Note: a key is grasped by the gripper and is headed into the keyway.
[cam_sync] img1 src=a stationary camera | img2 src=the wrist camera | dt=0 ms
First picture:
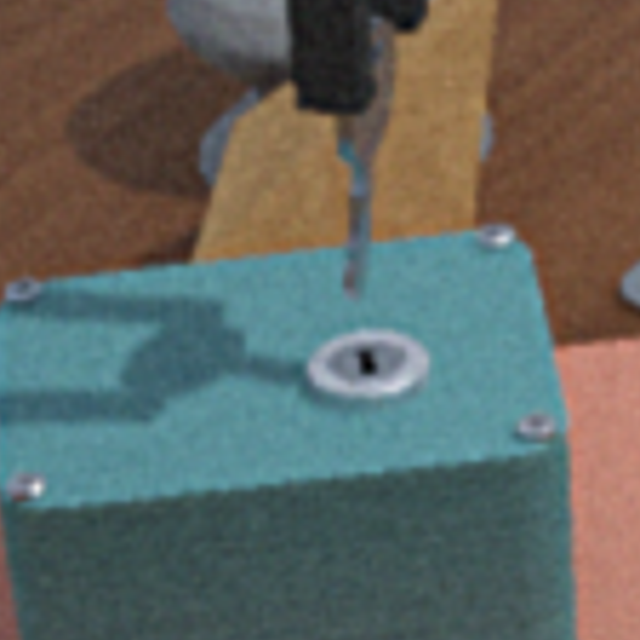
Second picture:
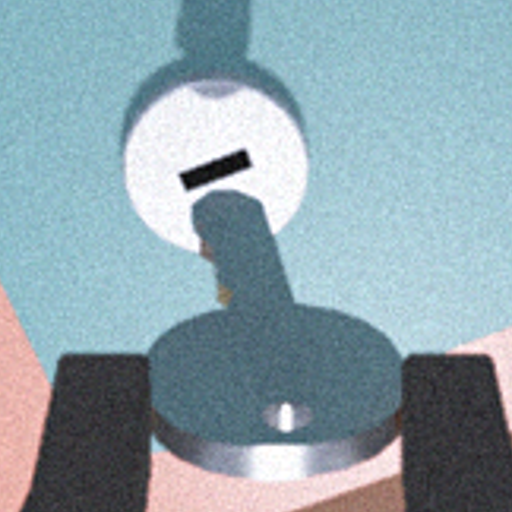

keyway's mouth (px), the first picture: (367,361)
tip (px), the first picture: (354,298)
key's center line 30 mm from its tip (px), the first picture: (364,119)
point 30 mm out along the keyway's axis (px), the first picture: (353,196)
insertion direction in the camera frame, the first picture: [0.11, 0.78, 0.62]
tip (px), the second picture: (221,196)
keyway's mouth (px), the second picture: (215,170)
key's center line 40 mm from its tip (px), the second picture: (285,423)
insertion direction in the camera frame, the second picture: [0.00, -0.29, 0.96]
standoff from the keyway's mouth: 11 mm
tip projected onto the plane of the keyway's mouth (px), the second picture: (224,156)
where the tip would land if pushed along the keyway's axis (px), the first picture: (359,357)
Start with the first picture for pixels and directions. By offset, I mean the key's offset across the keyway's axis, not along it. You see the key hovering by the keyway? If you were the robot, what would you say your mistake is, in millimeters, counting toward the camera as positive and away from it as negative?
-1 mm
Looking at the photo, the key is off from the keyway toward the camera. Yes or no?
No
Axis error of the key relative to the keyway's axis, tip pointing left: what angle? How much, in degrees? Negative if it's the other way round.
+8
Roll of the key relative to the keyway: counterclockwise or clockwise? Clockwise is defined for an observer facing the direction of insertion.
clockwise
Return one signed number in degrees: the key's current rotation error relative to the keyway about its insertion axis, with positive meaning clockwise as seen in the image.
22
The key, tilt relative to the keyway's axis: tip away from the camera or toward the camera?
toward
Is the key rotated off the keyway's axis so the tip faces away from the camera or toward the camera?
toward
